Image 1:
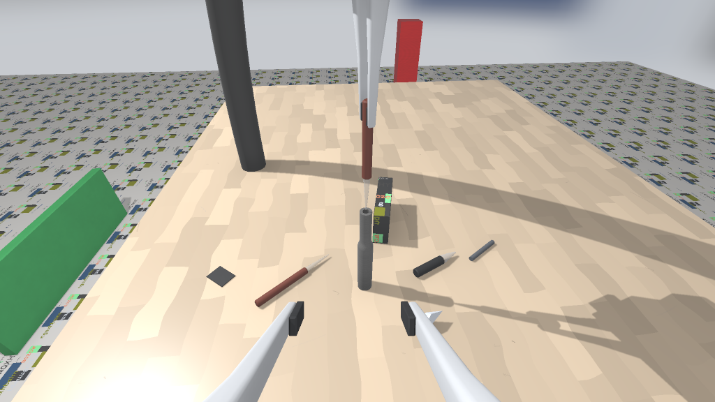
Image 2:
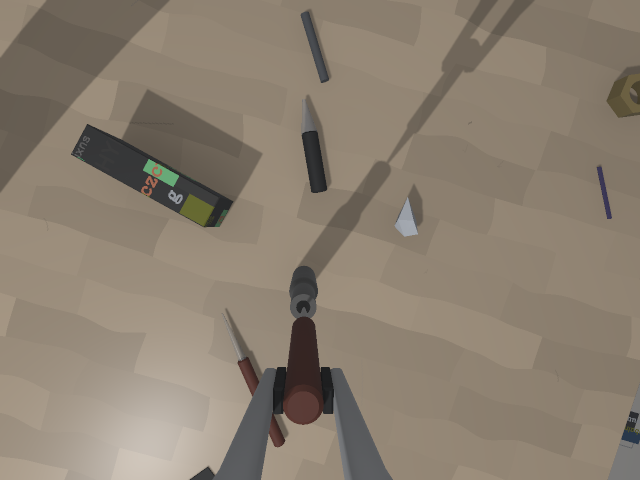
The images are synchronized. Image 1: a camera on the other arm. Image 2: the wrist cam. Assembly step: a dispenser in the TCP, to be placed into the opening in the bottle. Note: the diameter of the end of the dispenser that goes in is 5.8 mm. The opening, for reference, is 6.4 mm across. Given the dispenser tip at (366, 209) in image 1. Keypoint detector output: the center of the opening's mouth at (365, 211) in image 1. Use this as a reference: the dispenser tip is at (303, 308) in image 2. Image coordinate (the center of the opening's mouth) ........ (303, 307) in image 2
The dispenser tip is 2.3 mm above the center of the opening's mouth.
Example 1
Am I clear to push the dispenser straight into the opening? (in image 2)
Yes. It's lined up and straight, so push it straight in.
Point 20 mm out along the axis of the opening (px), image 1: (366, 194)
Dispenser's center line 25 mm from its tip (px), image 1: (366, 187)
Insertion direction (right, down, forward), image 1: [0.00, 0.79, 0.62]
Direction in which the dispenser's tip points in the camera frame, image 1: [0.00, 0.79, 0.62]
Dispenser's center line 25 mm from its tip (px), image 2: (303, 321)
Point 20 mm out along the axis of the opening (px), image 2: (303, 317)
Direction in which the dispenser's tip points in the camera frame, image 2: [-0.02, -0.04, 1.00]
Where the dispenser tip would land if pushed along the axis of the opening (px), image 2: (303, 307)
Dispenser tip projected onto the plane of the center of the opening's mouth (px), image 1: (366, 211)
